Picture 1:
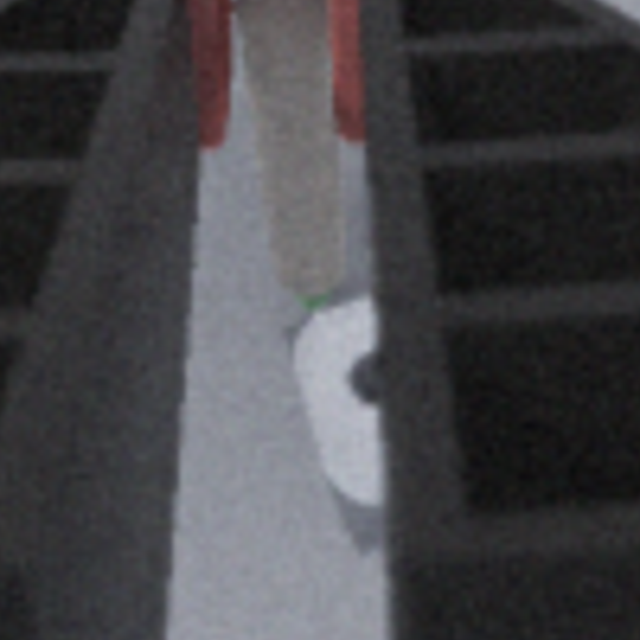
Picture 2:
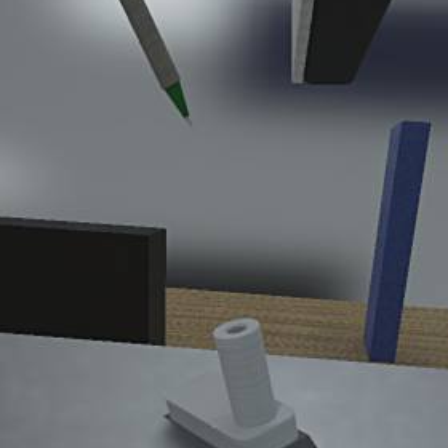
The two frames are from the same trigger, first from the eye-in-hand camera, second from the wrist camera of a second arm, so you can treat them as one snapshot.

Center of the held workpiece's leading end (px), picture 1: (314, 314)
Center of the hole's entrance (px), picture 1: (379, 377)
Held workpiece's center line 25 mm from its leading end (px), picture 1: (305, 223)
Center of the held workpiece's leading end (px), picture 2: (191, 127)
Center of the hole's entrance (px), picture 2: (236, 328)
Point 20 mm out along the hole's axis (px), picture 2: (226, 282)
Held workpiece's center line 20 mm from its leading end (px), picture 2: (164, 68)
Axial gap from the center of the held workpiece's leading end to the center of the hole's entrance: 77.7 mm
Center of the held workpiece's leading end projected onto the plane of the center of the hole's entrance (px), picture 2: (236, 328)
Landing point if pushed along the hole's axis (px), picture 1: (378, 377)
